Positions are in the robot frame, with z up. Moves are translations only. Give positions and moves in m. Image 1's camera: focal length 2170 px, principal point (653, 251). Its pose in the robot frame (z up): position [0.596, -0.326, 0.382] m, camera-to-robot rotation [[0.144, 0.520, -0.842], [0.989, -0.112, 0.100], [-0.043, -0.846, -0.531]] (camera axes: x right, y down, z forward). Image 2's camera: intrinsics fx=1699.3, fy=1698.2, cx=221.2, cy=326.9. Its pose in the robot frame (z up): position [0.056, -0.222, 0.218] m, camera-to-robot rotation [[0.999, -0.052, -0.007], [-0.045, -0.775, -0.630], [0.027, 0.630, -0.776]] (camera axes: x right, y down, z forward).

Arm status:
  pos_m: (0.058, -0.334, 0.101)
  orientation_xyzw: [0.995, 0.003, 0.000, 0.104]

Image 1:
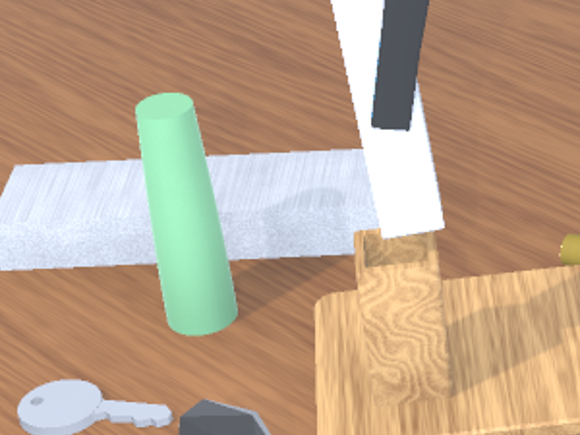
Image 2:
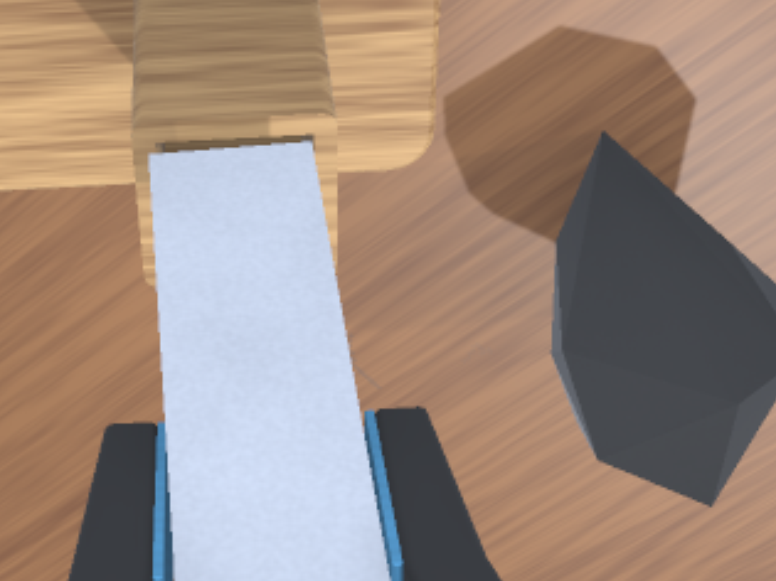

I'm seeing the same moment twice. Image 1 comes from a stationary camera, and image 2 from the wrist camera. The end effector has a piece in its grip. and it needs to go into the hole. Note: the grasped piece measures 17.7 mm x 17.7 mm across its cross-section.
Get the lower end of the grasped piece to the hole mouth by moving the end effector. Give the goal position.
(0.059, -0.340, 0.093)

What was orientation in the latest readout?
[0.995, 0.003, 0.000, 0.104]
